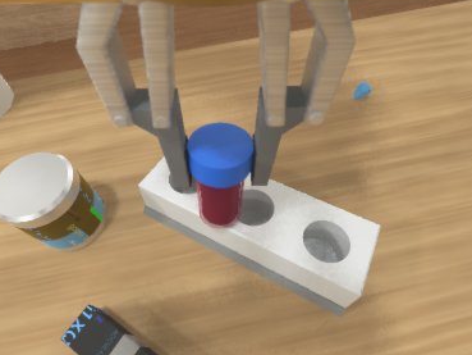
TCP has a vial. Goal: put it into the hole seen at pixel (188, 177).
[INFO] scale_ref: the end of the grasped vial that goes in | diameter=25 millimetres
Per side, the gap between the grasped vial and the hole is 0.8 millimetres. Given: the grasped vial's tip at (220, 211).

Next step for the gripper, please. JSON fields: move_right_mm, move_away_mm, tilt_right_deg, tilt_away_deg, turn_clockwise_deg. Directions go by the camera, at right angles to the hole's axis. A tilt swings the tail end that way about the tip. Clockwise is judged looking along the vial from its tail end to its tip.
{"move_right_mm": -17.2, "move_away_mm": 30.0, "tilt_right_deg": -1, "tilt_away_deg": -2, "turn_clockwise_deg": 0}
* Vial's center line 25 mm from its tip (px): (220, 185)
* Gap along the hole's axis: 2 mm
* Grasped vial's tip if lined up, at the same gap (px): (188, 175)
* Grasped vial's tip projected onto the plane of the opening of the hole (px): (220, 213)
